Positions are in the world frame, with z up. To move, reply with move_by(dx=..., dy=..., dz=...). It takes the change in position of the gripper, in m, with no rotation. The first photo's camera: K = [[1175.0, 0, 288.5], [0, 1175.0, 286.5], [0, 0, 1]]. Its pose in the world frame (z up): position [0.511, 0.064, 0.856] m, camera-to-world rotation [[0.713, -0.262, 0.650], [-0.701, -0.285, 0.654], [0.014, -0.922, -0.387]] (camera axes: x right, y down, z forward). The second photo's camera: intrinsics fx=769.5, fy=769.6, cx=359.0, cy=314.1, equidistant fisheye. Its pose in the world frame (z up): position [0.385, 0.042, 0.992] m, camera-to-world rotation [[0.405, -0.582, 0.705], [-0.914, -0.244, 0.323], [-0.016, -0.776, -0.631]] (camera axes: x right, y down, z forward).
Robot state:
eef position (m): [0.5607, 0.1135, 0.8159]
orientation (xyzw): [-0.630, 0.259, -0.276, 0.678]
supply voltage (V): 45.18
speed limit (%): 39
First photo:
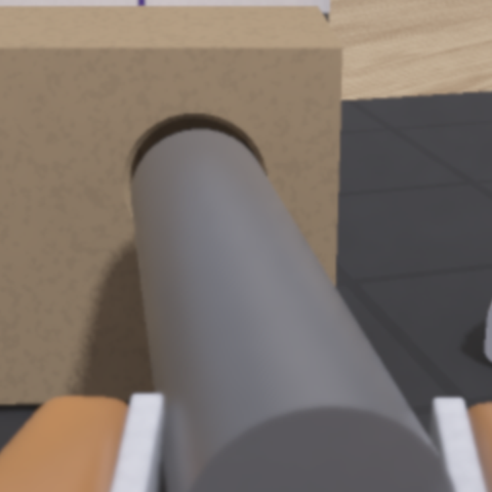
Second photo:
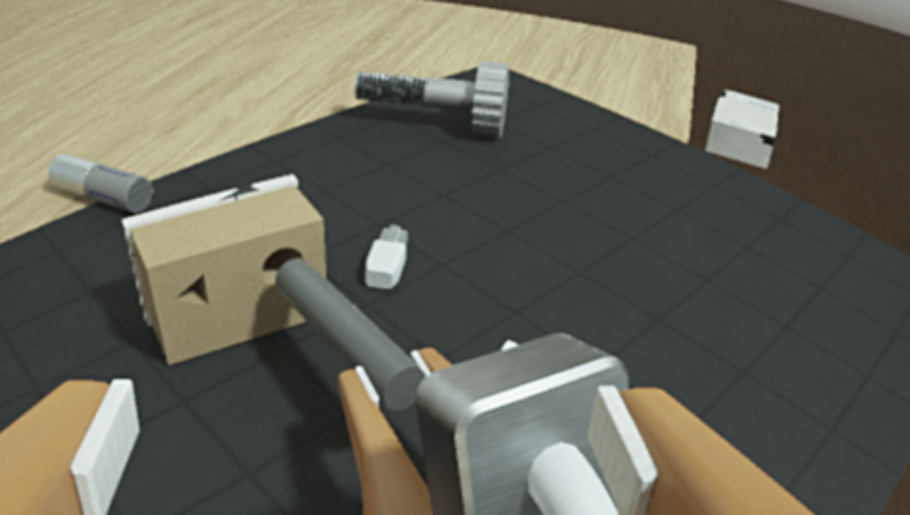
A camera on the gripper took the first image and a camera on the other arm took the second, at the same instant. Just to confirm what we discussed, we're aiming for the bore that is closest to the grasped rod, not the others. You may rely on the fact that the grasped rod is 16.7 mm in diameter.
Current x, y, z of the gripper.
[0.5607, 0.1135, 0.8159]

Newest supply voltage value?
45.18 V

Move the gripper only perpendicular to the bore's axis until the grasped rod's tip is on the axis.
move_by(dx=-0.0004, dy=0.0003, dz=-0.0018)
